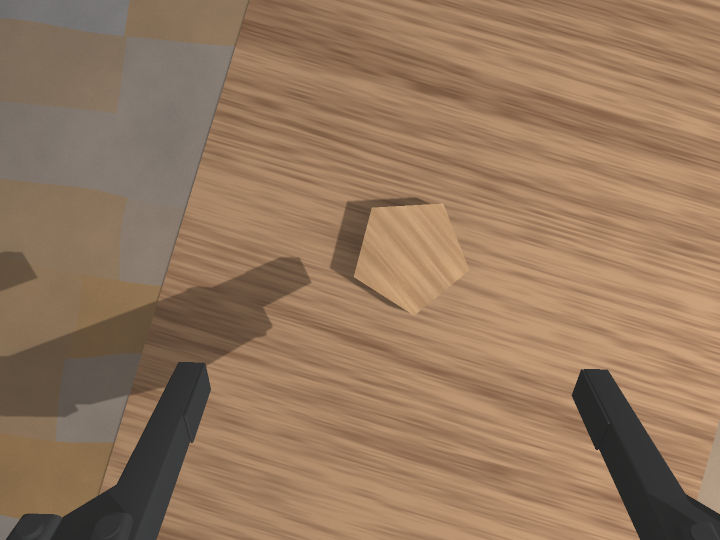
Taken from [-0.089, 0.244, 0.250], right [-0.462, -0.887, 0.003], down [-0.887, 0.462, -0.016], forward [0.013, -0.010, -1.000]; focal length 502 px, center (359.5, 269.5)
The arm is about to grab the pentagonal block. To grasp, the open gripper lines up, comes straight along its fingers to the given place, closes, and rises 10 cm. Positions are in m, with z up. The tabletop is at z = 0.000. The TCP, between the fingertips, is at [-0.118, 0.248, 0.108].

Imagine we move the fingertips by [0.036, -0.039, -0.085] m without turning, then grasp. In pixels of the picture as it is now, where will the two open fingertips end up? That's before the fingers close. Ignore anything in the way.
[304, 228] and [532, 232]

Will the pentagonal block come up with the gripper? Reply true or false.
false
